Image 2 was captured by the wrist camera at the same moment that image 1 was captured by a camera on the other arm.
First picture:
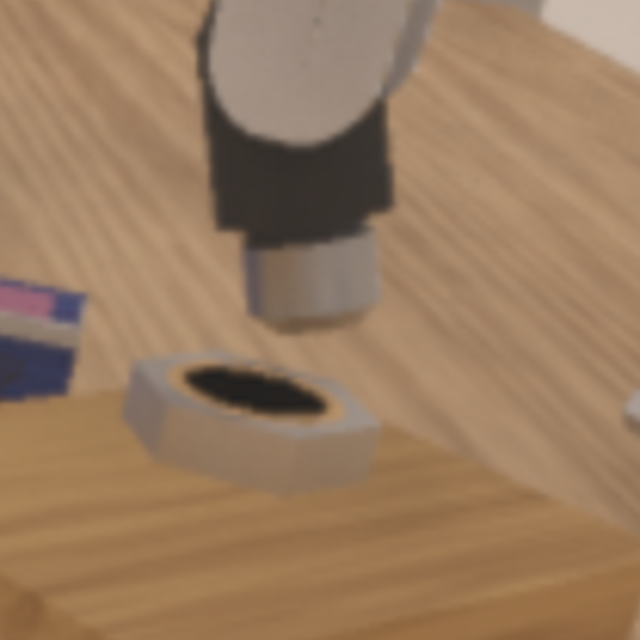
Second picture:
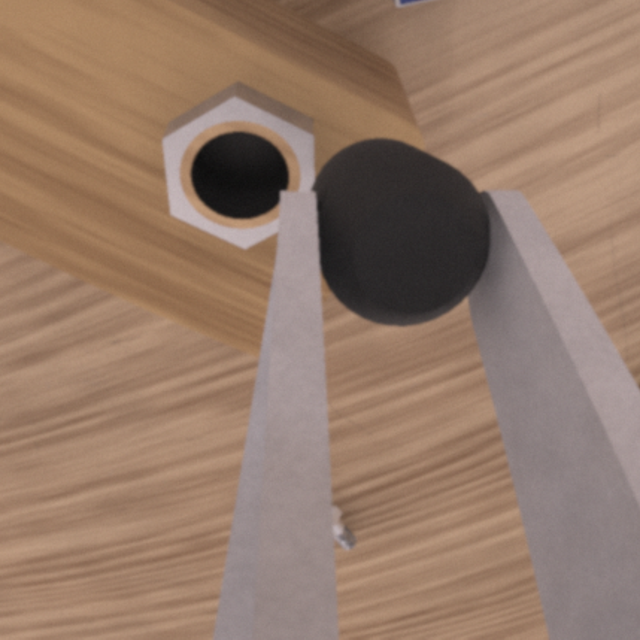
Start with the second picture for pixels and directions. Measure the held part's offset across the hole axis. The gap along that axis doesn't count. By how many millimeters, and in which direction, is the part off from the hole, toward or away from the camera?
2 mm away from the camera
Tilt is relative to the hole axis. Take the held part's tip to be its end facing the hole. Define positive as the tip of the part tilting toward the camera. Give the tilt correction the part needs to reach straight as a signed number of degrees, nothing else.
20
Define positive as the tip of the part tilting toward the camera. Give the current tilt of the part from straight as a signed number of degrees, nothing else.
-20
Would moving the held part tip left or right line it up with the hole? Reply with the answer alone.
Left
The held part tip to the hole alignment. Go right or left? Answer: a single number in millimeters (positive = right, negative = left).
-23
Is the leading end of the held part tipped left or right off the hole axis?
Left
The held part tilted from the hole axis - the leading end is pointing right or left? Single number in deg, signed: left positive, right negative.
2
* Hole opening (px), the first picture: (255, 392)
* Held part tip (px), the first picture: (315, 324)
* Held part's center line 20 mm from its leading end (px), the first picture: (299, 170)
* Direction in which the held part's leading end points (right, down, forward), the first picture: [0.15, 0.96, 0.21]
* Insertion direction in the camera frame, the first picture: [-0.15, 0.92, 0.37]
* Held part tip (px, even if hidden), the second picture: (368, 195)
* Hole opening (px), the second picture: (239, 176)
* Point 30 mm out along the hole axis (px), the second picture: (226, 272)
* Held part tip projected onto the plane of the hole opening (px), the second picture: (366, 185)
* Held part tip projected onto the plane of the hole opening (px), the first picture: (308, 353)
